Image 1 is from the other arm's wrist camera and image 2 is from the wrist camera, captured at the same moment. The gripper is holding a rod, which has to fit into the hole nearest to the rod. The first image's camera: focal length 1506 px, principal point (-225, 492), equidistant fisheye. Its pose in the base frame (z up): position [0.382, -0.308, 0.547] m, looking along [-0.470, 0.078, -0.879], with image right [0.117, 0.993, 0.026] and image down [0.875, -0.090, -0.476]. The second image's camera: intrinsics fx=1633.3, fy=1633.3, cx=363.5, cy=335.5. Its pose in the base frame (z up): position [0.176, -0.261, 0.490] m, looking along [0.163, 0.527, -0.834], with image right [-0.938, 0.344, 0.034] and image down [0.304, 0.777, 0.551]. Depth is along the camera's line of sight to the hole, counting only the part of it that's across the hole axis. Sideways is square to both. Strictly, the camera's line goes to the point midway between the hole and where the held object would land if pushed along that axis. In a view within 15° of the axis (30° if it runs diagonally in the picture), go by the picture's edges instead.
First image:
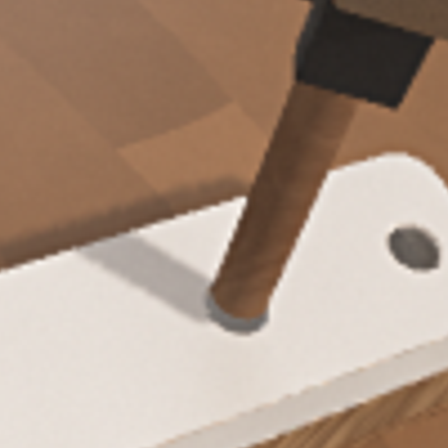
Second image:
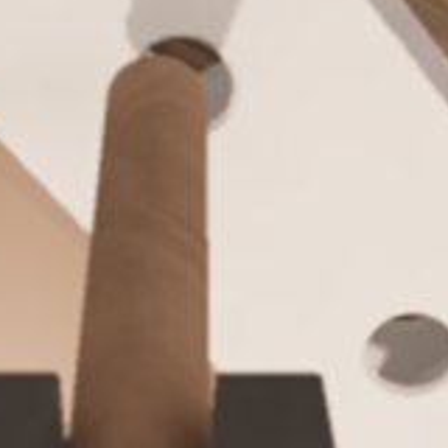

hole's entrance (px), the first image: (236, 306)
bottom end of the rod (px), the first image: (239, 295)
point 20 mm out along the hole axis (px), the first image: (264, 247)
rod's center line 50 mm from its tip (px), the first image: (314, 120)
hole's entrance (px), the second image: (181, 87)
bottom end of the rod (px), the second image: (156, 102)
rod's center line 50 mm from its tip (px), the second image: (145, 332)
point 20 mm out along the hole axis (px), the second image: (170, 163)
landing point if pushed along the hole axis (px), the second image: (160, 78)
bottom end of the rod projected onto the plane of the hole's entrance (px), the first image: (230, 314)
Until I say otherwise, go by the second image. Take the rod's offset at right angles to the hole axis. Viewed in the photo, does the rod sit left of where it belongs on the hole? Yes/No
Yes
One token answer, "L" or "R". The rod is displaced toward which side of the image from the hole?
L
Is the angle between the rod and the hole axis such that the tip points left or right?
left
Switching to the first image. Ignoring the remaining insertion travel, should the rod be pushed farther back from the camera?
Yes.
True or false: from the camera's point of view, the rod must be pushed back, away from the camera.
True
